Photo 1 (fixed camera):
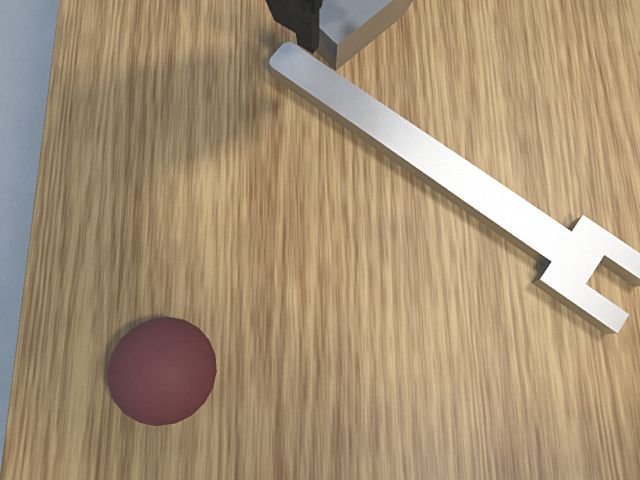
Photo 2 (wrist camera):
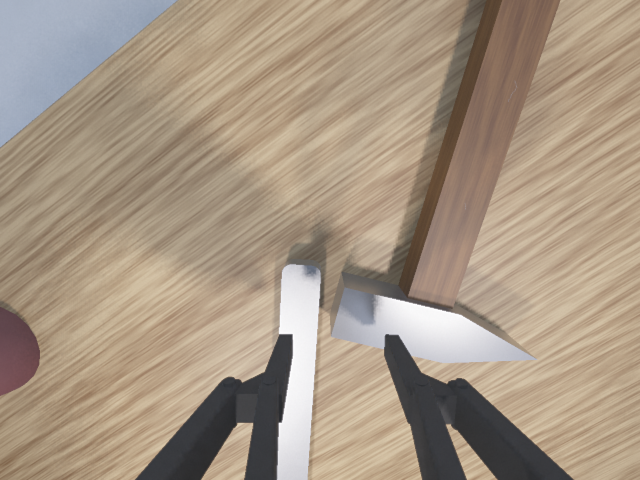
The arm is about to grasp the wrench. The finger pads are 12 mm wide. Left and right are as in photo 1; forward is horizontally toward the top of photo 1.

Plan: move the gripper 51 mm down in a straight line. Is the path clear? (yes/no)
no
